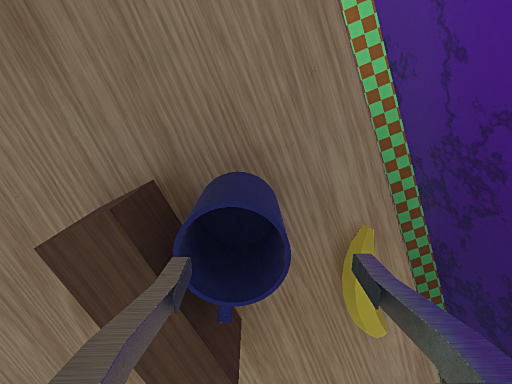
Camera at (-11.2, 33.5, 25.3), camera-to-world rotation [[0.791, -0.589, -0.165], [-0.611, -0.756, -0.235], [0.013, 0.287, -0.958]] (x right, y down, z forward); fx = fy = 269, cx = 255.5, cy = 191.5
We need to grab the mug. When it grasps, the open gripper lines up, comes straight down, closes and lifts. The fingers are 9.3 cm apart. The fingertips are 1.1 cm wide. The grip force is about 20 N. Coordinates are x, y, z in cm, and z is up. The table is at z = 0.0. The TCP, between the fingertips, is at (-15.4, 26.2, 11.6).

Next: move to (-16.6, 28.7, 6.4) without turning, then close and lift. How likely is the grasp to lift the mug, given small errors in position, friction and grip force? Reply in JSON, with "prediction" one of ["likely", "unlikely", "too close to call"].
{"prediction": "too close to call"}
